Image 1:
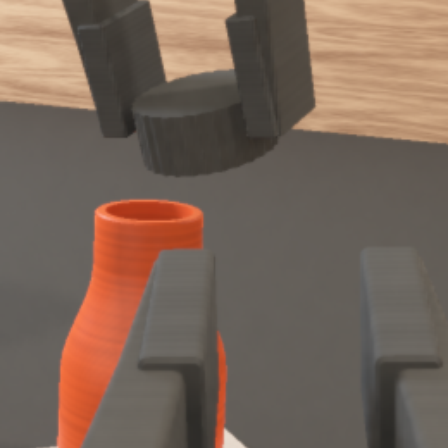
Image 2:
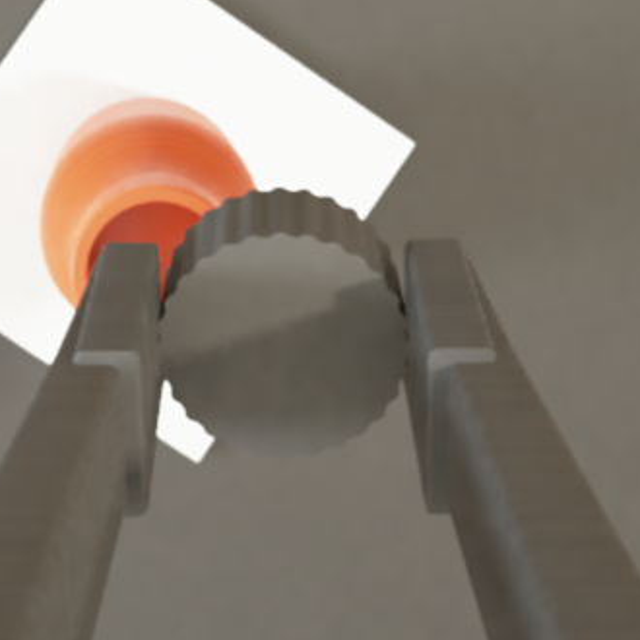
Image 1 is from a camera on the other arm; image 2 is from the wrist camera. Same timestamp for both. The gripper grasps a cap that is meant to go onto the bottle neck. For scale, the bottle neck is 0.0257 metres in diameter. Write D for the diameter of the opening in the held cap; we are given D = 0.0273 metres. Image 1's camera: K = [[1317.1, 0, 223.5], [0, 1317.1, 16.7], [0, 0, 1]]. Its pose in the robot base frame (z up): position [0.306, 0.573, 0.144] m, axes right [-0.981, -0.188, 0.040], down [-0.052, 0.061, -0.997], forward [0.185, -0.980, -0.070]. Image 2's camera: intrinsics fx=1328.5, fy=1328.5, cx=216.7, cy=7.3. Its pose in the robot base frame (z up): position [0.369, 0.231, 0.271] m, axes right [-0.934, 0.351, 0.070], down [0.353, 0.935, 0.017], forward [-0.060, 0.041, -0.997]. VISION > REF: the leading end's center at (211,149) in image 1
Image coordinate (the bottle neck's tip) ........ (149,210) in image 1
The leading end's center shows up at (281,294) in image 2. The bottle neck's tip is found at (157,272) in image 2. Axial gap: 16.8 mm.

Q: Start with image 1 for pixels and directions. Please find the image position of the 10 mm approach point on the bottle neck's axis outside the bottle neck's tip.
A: (151,169)
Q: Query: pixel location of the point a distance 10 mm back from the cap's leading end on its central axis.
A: (203,108)
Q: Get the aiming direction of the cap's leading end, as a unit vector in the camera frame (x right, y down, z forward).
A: [0.19, 0.95, 0.24]
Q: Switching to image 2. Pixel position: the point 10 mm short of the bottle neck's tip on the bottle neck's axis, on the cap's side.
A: (159,287)
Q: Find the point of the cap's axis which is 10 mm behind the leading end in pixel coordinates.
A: (282,332)
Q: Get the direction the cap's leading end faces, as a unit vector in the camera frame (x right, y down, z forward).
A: [0.04, -0.28, 0.96]
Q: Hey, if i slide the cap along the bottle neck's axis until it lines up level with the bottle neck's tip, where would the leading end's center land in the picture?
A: (268,267)
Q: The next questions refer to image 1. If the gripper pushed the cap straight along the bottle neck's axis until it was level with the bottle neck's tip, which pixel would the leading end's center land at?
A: (208,220)
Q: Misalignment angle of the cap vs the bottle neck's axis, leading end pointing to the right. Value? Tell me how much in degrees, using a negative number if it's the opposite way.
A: 13
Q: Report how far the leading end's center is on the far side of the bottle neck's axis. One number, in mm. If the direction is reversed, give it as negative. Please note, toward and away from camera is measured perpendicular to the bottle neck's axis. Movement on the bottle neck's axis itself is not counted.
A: -8.6
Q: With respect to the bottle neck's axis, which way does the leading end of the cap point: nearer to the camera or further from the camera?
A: Further
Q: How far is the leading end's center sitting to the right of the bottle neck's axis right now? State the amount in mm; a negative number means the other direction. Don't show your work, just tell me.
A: 14.0
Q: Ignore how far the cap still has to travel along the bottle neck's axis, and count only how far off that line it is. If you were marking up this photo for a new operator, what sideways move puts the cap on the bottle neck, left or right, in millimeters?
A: Left, 14.0 mm
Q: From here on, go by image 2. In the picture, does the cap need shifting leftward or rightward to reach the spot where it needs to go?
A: It needs shifting leftward.
